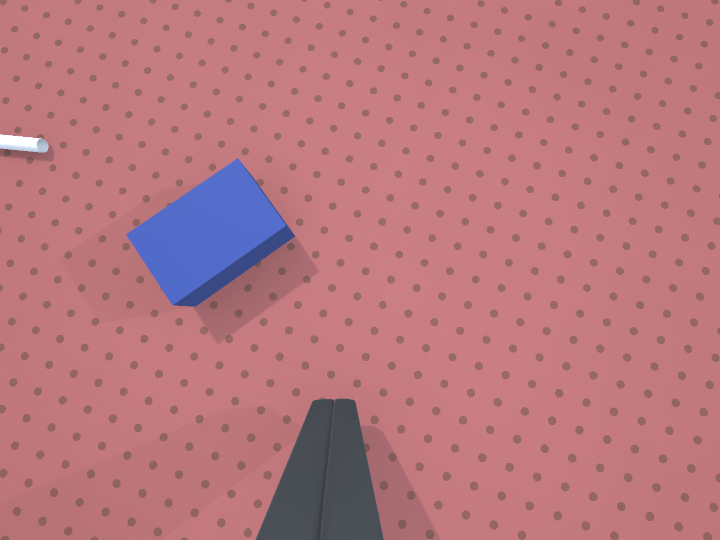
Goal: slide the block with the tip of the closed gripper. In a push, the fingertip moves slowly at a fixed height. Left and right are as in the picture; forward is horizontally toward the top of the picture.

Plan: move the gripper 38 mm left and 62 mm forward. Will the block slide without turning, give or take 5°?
No

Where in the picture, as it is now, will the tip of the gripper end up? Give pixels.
(224, 221)

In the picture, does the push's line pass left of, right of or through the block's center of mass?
Right of it
